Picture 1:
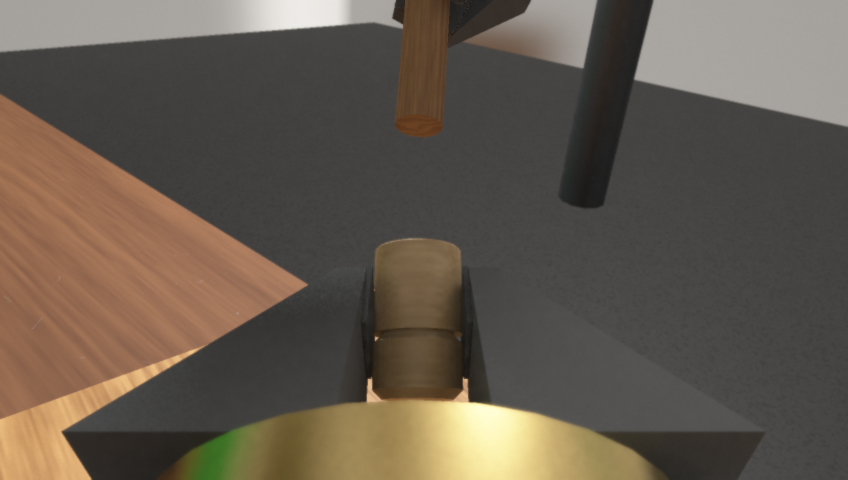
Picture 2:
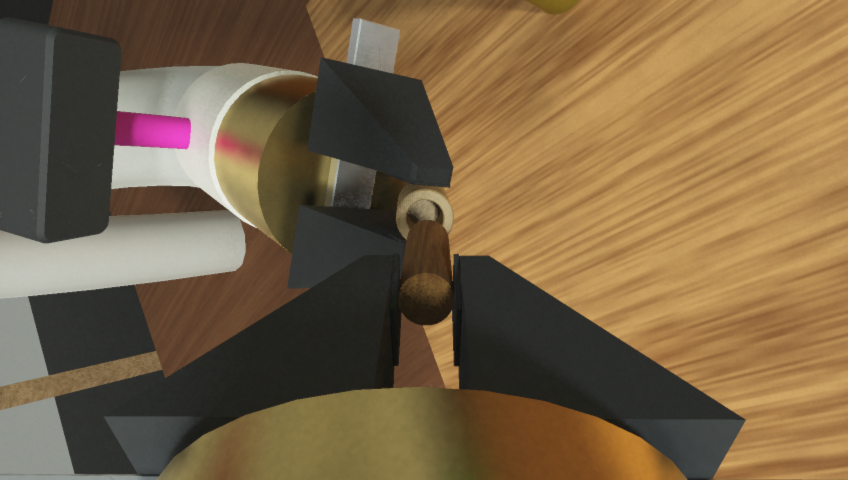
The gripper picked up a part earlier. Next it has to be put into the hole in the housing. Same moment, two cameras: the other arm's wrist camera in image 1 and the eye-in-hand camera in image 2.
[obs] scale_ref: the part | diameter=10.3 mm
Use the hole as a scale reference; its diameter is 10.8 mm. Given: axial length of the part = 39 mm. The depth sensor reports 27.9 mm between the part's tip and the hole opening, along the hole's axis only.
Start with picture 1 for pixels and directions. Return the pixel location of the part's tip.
[418, 126]

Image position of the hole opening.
[417, 250]

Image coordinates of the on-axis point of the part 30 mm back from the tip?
[427, 7]

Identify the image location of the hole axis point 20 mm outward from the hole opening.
[418, 159]

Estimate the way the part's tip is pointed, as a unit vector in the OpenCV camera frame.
[-0.06, 0.96, -0.28]

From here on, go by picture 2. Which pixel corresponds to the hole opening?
[425, 218]

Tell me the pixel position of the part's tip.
[427, 240]

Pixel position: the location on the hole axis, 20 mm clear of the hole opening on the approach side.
[427, 232]

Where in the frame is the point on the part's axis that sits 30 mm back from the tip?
[426, 282]

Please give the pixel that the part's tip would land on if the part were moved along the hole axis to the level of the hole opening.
[425, 218]

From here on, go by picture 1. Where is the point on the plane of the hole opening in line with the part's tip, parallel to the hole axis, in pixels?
[418, 250]

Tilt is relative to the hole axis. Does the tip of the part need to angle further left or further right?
Further right

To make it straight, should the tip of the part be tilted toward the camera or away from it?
The tip should be tilted 2° toward the camera.

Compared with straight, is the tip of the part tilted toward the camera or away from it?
The tip is tilted 2° away from the camera.

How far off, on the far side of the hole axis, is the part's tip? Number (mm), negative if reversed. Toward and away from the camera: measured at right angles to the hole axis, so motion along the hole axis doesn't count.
0
